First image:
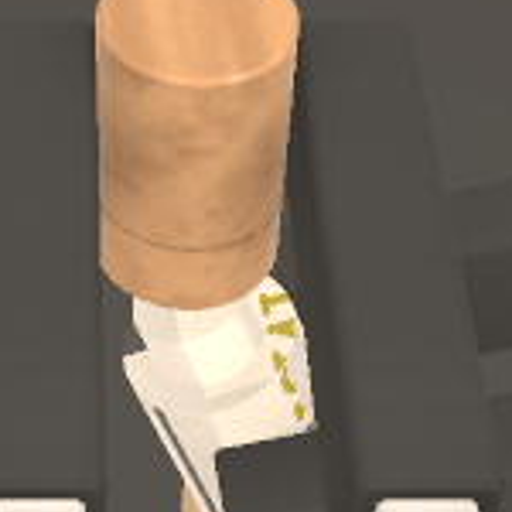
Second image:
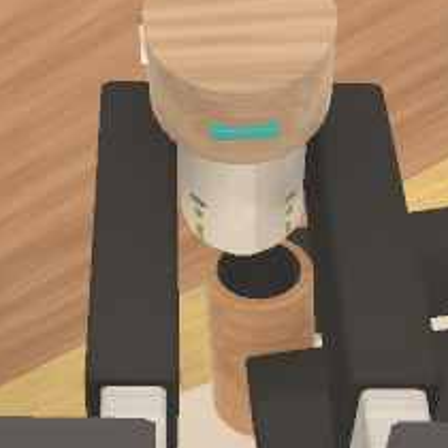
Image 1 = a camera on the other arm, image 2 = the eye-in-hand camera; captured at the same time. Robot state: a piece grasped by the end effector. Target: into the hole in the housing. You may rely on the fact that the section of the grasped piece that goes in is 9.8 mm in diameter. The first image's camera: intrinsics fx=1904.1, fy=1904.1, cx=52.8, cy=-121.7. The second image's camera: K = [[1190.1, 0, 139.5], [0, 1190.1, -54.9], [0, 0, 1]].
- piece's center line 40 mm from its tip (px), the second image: (238,27)
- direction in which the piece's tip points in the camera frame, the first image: [-0.35, -0.73, -0.58]
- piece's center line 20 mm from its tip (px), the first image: (256,432)
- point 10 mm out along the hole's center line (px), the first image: (180,324)
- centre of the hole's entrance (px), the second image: (258,268)
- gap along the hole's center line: 9 mm
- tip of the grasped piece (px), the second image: (242,222)
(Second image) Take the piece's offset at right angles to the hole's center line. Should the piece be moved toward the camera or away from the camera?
away from the camera
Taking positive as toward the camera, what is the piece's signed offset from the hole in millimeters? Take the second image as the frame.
+1 mm
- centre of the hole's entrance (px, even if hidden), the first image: (185,241)
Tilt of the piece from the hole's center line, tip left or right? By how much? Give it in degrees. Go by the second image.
left, 1.0°
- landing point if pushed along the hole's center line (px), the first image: (191,223)
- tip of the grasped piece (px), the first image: (186,295)
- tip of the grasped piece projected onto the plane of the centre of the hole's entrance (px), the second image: (244,273)
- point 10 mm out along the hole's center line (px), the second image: (256,209)
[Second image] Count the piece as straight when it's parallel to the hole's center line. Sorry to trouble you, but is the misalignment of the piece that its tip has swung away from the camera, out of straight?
Yes
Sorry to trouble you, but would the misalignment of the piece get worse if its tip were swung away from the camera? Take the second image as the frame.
Yes
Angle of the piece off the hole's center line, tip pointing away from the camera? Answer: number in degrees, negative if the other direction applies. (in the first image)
-3.3
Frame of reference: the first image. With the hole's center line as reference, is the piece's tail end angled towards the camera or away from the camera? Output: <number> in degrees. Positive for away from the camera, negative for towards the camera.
+3.3
